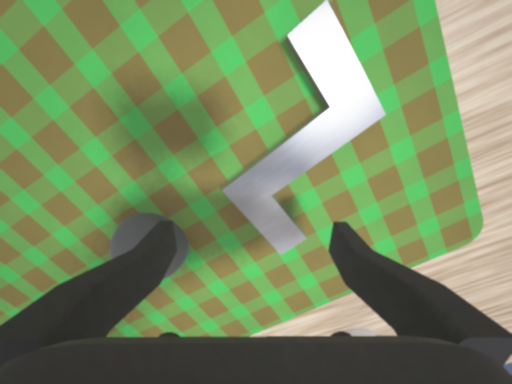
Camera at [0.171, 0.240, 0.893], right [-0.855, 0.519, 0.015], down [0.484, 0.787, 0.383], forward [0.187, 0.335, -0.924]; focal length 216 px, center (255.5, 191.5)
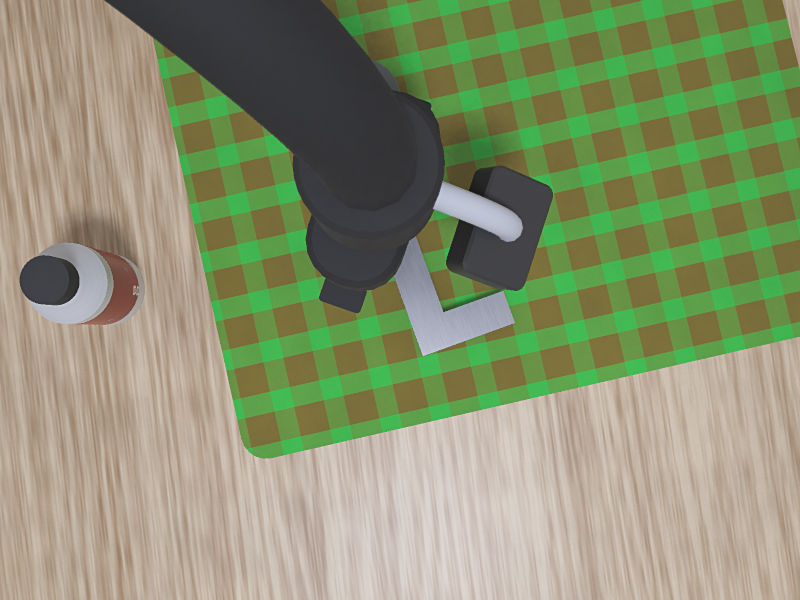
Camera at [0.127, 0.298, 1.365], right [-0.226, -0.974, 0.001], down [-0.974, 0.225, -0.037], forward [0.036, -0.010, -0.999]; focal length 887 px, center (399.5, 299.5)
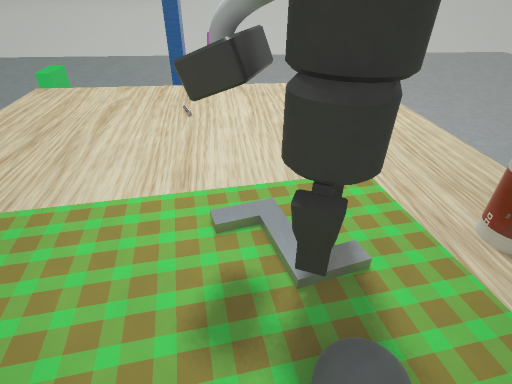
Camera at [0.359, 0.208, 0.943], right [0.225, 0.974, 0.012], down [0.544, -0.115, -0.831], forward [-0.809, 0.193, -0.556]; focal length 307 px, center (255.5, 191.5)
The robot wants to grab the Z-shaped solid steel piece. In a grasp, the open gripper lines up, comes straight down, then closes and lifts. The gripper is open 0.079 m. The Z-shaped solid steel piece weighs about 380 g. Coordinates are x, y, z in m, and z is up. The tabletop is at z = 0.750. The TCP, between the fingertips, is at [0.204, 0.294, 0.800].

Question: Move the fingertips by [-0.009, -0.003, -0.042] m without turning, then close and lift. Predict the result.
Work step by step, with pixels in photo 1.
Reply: Open fingertips: [203, 190] and [320, 191]
Their height above the table: 0.008 m
Way in: clear.
The fingers overlap it by 0.003 m from their tips.
Width at the pads: 0.044 m
Once gripped, the pads press on it about 20° from head-on.
Weight: about 380 g
Center of mass: [297, 153], 0.037 m horizontally from the middle of where it's gripped
The pads can hold that.
Answer: It's held firmly, and lifts cleanly.
